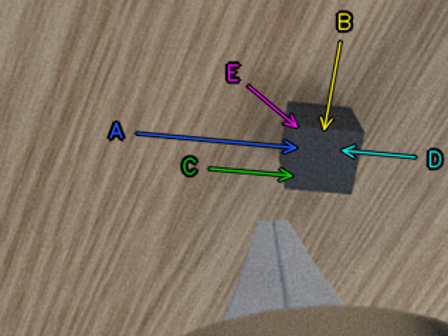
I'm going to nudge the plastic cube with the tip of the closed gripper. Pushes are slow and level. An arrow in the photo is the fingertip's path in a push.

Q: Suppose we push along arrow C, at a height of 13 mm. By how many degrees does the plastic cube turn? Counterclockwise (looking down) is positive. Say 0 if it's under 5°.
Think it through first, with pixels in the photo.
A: The push goes from (209, 168) to (291, 175).
In the photo, it goes mostly right.
The center of mass is at (318, 146).
The push's line passes below the center of mass.
Pushing right, below the center of mass, turns it counterclockwise.
Answer: 18
